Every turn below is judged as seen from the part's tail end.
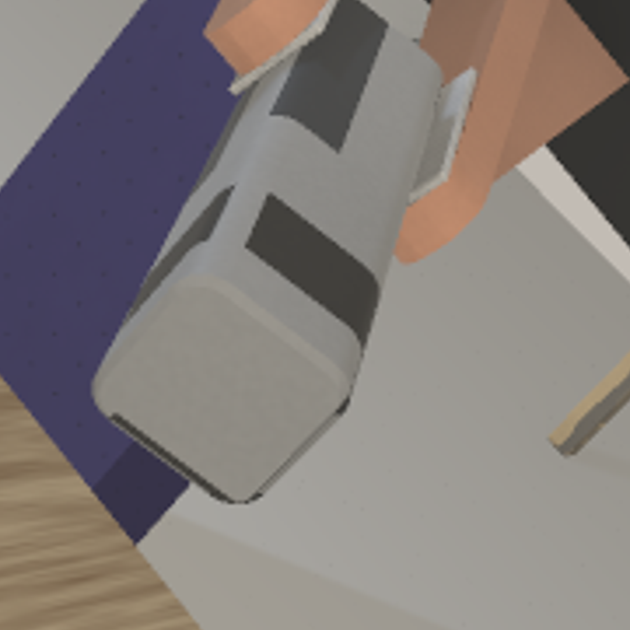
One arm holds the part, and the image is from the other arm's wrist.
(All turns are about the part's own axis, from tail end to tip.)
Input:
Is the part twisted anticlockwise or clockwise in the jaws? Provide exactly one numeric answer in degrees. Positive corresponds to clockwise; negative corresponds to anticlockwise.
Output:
+12

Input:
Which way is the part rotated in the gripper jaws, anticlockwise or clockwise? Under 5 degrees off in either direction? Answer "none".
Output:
Clockwise
